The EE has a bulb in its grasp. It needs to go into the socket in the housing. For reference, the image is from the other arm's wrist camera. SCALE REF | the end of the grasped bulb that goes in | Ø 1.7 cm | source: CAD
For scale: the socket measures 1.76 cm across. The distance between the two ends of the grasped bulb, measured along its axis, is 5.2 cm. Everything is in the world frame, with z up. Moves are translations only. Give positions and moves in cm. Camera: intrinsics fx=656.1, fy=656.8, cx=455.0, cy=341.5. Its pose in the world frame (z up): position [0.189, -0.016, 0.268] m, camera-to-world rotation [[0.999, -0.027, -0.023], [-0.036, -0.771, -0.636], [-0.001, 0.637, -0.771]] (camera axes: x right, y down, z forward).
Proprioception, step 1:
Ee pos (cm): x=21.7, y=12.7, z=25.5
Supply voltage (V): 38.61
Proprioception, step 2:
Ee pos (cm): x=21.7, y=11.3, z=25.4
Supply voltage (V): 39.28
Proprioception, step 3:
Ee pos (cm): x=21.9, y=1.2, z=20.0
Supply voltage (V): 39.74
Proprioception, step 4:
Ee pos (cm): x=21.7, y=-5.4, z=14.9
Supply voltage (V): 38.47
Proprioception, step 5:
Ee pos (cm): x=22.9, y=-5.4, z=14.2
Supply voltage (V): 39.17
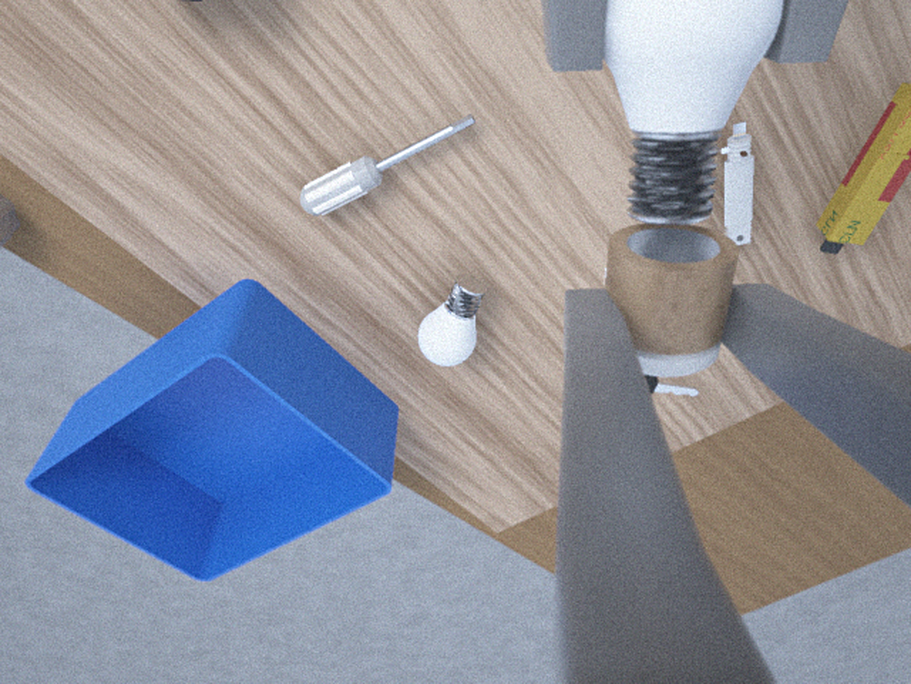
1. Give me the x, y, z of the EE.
x=22.9, y=-5.4, z=14.2

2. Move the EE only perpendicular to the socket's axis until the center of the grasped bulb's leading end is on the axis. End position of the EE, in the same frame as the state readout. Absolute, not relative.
x=22.9, y=-5.3, z=14.7

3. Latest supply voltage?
39.17 V
